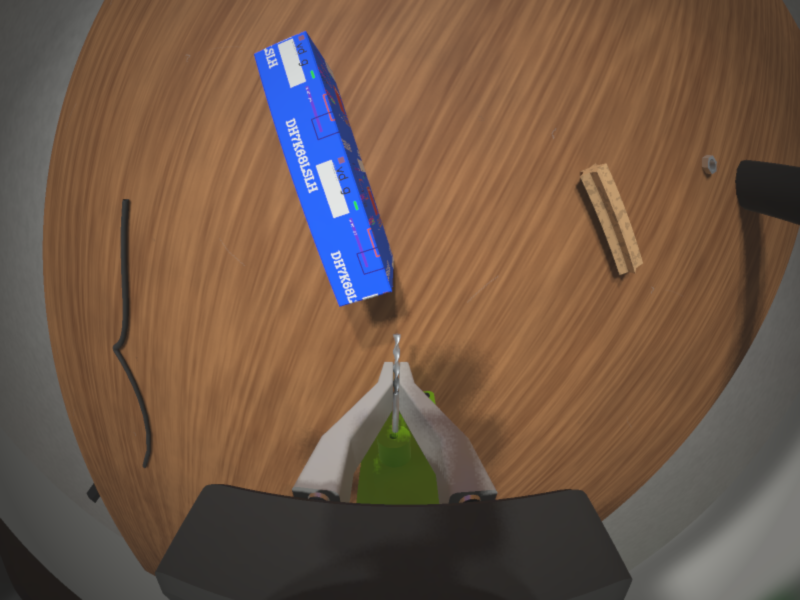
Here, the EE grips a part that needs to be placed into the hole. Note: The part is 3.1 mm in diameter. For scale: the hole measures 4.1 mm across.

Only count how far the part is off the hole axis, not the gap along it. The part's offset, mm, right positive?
1.0 mm
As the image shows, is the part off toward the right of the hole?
Yes
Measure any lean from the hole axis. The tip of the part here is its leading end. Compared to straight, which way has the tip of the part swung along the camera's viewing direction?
Toward the camera
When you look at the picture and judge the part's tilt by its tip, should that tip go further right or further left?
The tip should go further right.
